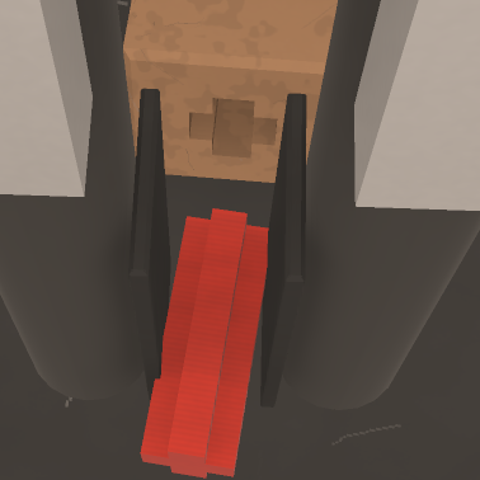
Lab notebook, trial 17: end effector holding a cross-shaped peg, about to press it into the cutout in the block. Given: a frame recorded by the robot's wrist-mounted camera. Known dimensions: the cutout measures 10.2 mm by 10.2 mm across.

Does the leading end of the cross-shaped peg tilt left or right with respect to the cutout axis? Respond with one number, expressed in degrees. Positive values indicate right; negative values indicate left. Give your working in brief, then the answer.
Leading end at [229, 229]
20 mm back along its center line: [196, 414]
If it were straight, that would be at [211, 402]
The difference has a component of 14.0 px left
At about 10.44 px/mm, that's 14.0 / 10.44 = 1.3 mm
Its rear end leans asin(1.3 / 20) = 4° that way, so its leading end points right
Answer: 4
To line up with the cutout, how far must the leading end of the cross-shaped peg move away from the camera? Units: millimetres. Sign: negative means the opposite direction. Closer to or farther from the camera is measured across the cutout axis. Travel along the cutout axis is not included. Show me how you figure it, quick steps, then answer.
Leading end at [229, 229], cutout at [232, 129]
Gap along the axis ≈ 18.4 mm
Pushed straight in, it lands at [243, 95]
Its miss has a component of 34.0 px toward the camera
Scale that way ≈ 5.81 px/mm
Offset = 34.0 / 5.81 = 5.9 mm
Answer: 5.9
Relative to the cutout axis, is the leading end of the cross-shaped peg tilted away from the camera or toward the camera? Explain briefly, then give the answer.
If it were straight, the cross-shaped peg would be seen about 55° from end-on
It's seen about 65° from end-on
Its rear end leans 65 - 55 = 10° away from the camera, so its leading end points toward the camera
Answer: toward
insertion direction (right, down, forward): [0.10, -0.85, 0.52]
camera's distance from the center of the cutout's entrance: 13.0 cm
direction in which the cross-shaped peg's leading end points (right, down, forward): [0.17, -0.92, 0.35]
